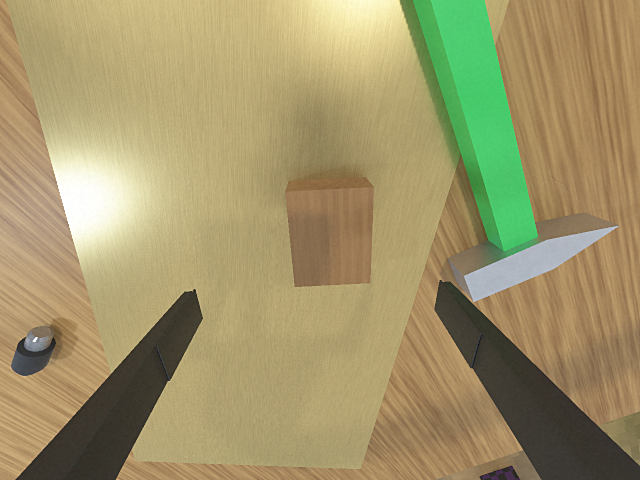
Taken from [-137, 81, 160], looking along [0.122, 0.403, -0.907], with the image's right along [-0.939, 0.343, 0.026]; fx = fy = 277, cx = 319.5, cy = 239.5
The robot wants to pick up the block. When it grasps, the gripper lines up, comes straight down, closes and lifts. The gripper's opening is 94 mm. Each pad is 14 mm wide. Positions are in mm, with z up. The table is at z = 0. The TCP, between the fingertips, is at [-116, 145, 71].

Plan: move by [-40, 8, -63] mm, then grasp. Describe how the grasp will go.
A finger hits the block on the way in.

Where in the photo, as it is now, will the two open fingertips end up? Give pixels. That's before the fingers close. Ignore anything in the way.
[306, 228] and [463, 222]

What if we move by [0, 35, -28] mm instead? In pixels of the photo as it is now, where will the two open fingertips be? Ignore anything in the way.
[252, 320] and [426, 313]

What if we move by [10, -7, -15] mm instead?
[182, 277] and [397, 269]

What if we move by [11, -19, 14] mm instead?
[124, 297] and [412, 287]

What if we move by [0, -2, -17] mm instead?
[211, 276] and [420, 269]

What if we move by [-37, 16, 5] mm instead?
[301, 315] and [543, 306]

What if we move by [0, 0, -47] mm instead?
[231, 249] and [401, 243]
